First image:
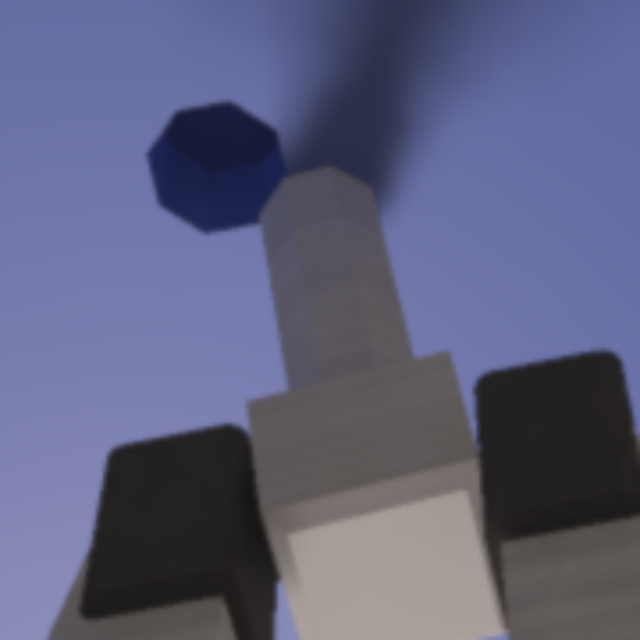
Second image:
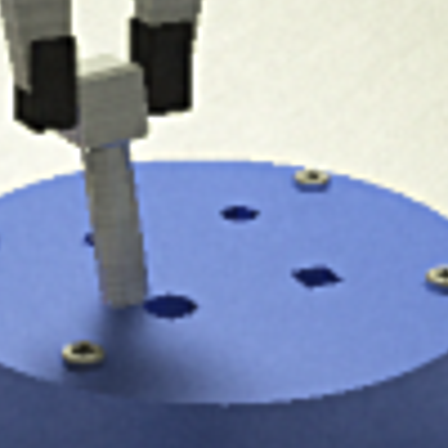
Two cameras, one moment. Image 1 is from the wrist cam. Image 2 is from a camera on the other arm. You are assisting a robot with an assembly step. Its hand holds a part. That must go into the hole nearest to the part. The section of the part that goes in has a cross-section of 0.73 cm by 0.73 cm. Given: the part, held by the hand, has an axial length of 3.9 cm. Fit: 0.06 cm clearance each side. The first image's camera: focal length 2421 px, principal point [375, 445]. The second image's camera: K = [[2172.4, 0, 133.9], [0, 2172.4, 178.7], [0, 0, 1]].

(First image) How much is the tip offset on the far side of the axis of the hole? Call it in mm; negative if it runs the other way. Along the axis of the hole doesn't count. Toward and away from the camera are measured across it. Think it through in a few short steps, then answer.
The first image: tip at [320, 222], hole at [217, 168]
The second image: tip at [125, 297], hole at [170, 306]
Let g be the gap along the axis, d the offset away from the first image's camera, and s the offset to the right in the first image
s ≈ 6.8 mm
In the first image it looks 2.5 mm out along the axis: 0.34 g + 0.94 d - 0.06 s = 2.5
In the second image it looks 1.4 mm out along the axis: 0.9 g + 0.44 d - 0.08 s = 1.4
Solving: g = 0.8 mm, d = 2.8 mm
Answer: +2.8
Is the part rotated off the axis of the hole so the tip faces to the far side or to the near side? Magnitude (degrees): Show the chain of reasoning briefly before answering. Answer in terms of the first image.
If it were straight, the part would be seen about 21° from end-on
It's seen about 28° from end-on
Its tail end leans 28 - 21 = 7° to the far side, so its tip points to the near side
Answer: 7 deg to the near side
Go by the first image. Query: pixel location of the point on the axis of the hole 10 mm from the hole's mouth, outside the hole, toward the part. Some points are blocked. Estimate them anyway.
[210, 225]
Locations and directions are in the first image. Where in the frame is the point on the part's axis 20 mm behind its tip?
[355, 387]
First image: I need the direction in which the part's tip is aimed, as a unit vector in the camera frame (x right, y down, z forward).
[-0.12, -0.54, 0.83]
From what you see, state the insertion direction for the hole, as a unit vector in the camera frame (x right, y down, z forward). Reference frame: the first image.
[-0.02, -0.44, 0.90]
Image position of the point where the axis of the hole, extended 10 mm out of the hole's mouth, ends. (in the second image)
[170, 249]
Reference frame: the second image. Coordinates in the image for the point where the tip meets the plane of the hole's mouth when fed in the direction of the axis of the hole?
[125, 301]
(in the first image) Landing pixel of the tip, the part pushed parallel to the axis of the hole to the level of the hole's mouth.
[320, 217]
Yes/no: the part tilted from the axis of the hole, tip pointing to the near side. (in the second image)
yes
